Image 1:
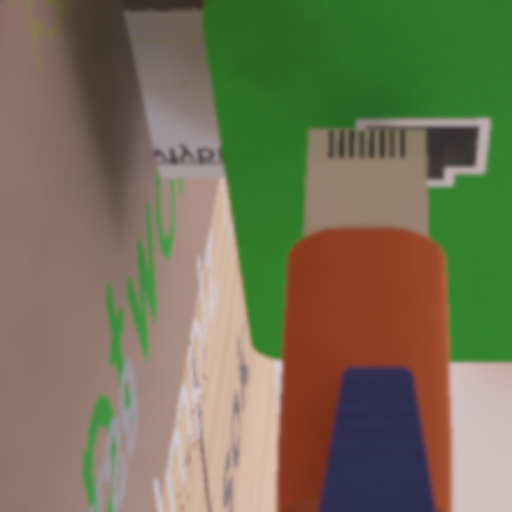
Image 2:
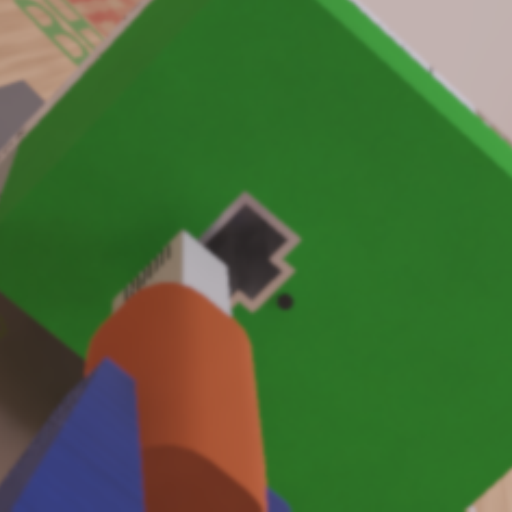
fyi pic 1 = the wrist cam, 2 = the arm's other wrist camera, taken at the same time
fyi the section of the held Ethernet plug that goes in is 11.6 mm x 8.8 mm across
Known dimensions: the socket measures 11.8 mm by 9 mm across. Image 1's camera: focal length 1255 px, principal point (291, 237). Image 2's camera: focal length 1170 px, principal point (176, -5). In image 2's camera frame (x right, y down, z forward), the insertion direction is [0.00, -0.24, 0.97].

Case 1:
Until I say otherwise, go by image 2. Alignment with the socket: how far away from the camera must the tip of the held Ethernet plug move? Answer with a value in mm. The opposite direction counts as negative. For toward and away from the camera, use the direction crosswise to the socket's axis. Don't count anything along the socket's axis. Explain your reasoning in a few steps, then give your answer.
Image 2: tip at (169, 282), socket at (232, 256)
Image 1: tip at (367, 148), socket at (421, 147)
Let g be the gap along the axis, d the offset away from image 2's camera, and s the offset to the right in image 2
s ≈ -7.3 mm
In image 2 it looks 2.2 mm out along the axis: 0.44 g + 0.89 d + 0.05 s = 2.2
In image 1 it looks 0.0 mm out along the axis: 0.76 g + 0.44 d + 0.48 s = 0.0
Solving: g = 4.1 mm, d = 0.8 mm
So: -0.8
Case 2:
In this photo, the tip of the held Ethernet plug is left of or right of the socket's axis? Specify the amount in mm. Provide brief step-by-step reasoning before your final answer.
Tip at (169, 282), socket at (232, 256)
Gap along the axis ≈ 4.1 mm
Pushed straight in, it lands at (170, 265)
Its miss has a component of 62.7 px left
Scale that way ≈ 8.63 px/mm
Offset = 62.7 / 8.63 = 7.3 mm
So: 7.3 mm left
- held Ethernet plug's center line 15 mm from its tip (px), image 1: (366, 269)
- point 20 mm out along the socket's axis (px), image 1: (425, 304)
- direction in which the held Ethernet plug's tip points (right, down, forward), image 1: [0.04, -0.80, 0.59]
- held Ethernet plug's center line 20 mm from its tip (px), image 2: (168, 381)
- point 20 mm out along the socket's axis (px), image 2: (241, 347)
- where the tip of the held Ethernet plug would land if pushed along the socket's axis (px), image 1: (367, 118)
